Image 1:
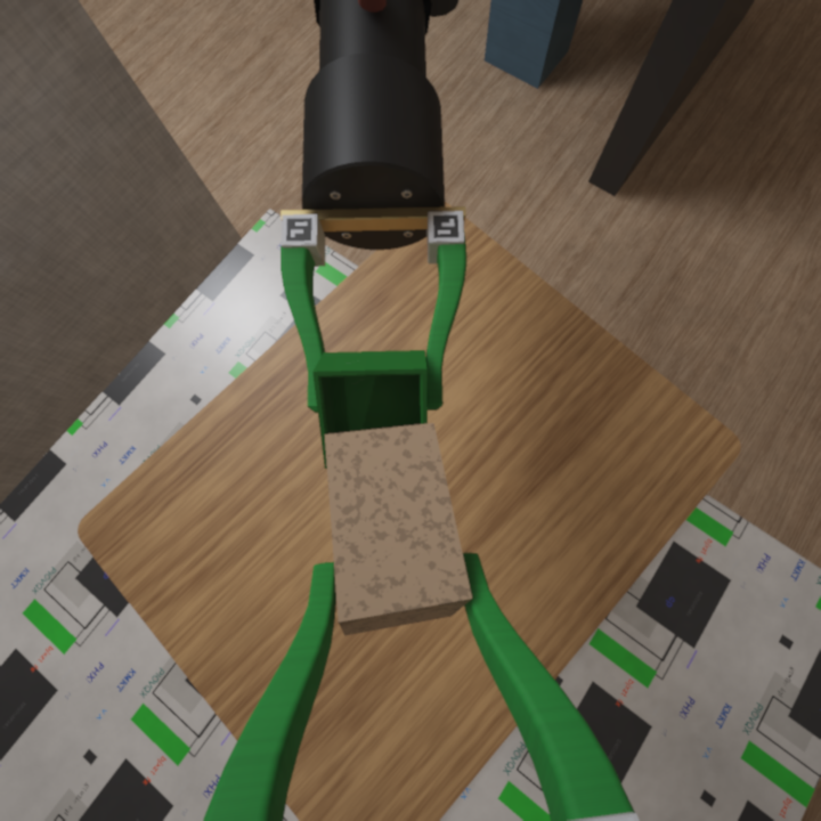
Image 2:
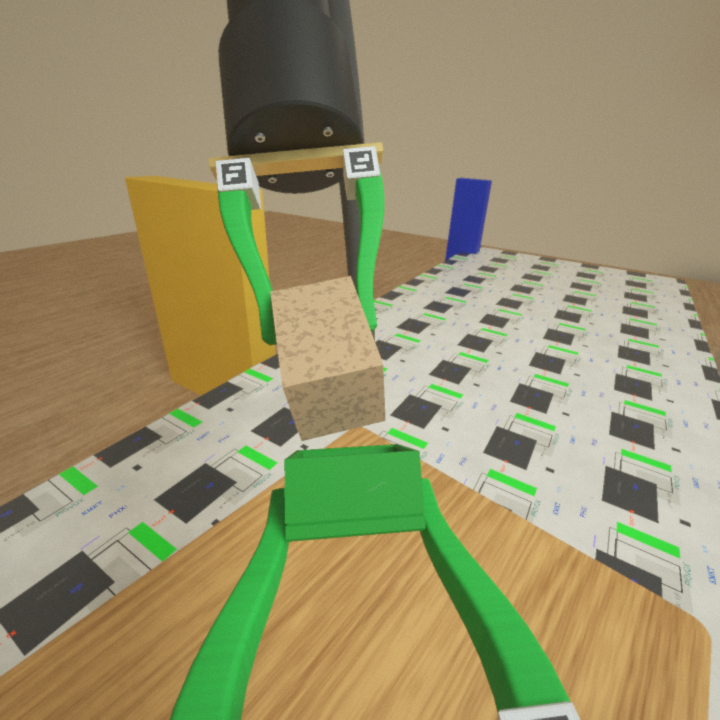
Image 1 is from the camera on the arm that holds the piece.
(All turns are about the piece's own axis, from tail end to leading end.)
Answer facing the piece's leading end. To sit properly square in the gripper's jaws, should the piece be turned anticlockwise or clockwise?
Clockwise
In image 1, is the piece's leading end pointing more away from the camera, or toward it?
Away
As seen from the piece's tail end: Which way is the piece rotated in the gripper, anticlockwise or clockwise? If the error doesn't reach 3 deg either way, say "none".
none
